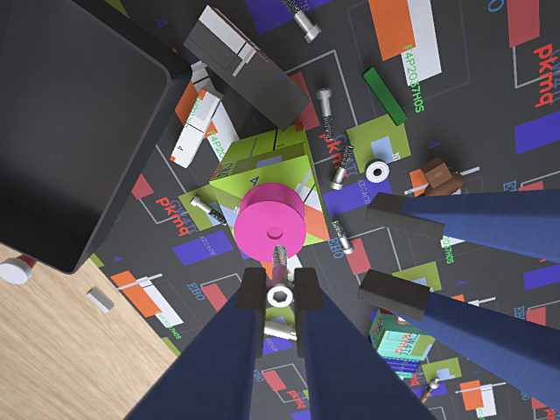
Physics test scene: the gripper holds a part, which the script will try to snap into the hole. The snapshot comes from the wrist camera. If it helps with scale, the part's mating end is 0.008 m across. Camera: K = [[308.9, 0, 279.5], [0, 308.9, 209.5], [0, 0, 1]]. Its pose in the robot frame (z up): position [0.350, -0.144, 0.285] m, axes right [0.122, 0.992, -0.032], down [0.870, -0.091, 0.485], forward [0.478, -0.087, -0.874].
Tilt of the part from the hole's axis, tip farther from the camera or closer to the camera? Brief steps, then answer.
If it were straight, the part would be seen about 37° from end-on
It's seen about 29° from end-on
Its rear end leans 37 - 29 = 8° closer to the camera, so its tip points farther from the camera
So: farther
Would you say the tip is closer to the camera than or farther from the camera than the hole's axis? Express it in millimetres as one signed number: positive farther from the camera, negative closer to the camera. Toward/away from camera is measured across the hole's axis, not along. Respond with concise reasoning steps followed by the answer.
Tip at (280, 250), hole at (274, 232)
Gap along the axis ≈ 17.8 mm
Pushed straight in, it lands at (280, 232)
Its miss has a component of 0.3 px closer to the camera
Scale that way ≈ 1.37 px/mm
Offset = 0.3 / 1.37 = 0.2 mm
So: -0.2
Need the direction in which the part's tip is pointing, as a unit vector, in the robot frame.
[0.12, -0.05, -0.99]
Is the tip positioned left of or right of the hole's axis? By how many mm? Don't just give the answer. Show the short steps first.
Tip at (280, 250), hole at (274, 232)
Gap along the axis ≈ 17.8 mm
Pushed straight in, it lands at (280, 232)
Its miss has a component of 6.2 px right
Scale that way ≈ 1.64 px/mm
Offset = 6.2 / 1.64 = 3.8 mm
So: 3.8 mm right
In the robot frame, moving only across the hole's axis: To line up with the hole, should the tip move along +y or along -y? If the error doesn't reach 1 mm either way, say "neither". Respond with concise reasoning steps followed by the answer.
Move right ≈ -3.8 mm, along [0.18, 0.98, 0.00]
Move farther from the camera ≈ 0.3 mm, along [0.98, -0.18, 0.00]
y: -3.8 × 0.98 + 0.3 × -0.18 = -3.8 mm
So: -y
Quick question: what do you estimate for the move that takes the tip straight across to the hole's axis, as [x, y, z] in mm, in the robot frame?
[-0.4, -3.8, 0.0]
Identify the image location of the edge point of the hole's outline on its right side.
(281, 233)
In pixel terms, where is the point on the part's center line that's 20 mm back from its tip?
(280, 270)
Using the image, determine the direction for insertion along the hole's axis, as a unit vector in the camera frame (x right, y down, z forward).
[0.03, -0.48, 0.87]
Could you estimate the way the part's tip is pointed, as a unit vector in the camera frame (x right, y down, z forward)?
[0.00, -0.37, 0.93]
